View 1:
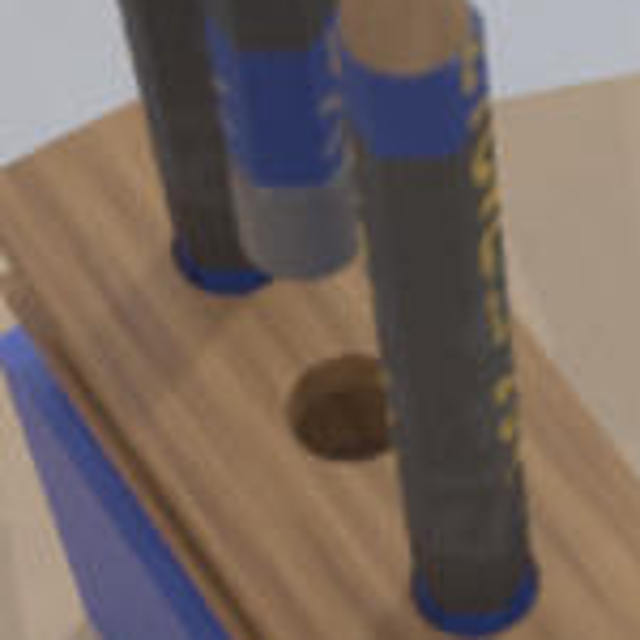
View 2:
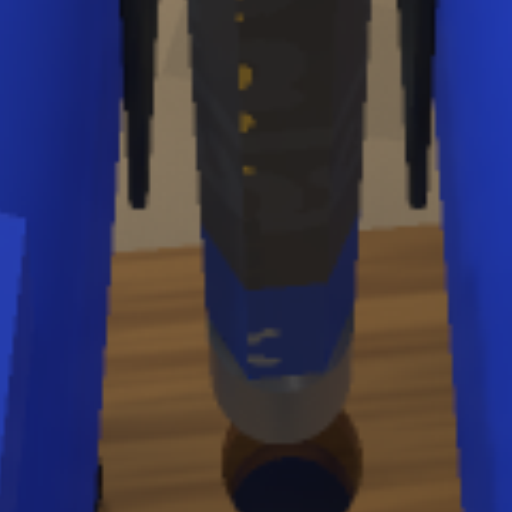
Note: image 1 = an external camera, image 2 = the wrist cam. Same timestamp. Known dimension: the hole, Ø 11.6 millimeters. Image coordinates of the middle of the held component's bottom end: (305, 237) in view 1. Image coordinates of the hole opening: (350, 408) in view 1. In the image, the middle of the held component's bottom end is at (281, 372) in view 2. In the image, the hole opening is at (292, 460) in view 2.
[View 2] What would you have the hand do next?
Move the held component 0.9 mm right and 1.1 mm farther from the camera. Then push it straight in.
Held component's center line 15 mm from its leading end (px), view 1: (289, 120)
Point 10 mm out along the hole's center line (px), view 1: (339, 345)
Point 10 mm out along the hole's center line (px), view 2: (292, 422)
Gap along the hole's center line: 25.3 mm
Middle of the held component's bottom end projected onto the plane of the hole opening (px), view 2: (280, 475)
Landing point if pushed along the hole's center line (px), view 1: (335, 405)
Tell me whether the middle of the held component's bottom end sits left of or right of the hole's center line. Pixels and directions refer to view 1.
Left
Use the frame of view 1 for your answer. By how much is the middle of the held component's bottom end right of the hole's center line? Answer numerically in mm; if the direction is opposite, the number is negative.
-1.3
